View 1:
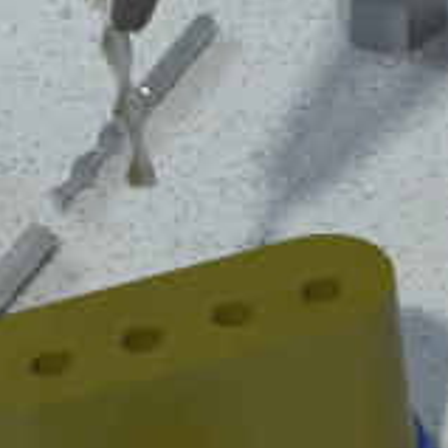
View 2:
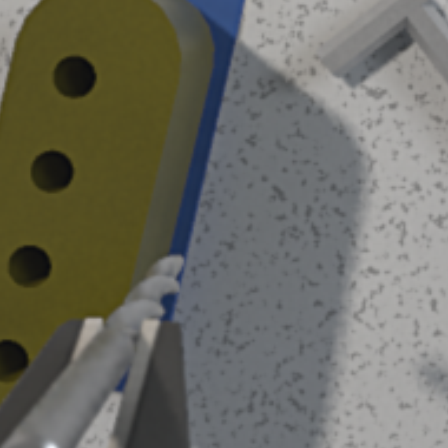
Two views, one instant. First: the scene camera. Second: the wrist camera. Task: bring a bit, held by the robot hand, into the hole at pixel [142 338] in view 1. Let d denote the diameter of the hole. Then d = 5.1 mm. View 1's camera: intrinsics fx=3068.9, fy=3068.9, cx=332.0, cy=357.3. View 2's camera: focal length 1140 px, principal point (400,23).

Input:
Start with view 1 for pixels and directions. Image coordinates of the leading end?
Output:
(141,183)
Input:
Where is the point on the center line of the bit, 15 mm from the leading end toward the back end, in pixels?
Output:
(122,83)
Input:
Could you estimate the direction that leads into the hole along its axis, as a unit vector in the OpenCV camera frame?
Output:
[0.11, 0.78, 0.62]
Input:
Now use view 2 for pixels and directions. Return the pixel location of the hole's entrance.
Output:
(52,171)
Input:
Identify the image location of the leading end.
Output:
(170,270)
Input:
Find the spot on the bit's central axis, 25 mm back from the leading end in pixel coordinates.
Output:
(124,333)
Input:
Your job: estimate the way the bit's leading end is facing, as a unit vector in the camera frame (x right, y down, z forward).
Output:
[-0.04, -0.01, 1.00]
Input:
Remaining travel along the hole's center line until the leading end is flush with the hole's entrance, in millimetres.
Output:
10.2 mm
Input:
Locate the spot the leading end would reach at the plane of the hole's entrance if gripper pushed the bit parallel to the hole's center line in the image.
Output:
(184,251)
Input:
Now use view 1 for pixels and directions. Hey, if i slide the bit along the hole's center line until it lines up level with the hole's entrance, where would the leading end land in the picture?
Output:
(153,249)
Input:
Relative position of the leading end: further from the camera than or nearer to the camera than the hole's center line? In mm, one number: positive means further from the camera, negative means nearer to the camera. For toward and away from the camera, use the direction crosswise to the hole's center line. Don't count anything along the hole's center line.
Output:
17.9
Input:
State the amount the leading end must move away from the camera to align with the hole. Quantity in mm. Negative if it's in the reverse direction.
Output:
-17.9
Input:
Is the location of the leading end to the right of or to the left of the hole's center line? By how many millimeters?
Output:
3.5 mm right
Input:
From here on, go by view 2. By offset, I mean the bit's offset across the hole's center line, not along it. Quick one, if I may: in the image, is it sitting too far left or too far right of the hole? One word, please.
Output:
right
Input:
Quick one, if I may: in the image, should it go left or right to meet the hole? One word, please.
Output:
left
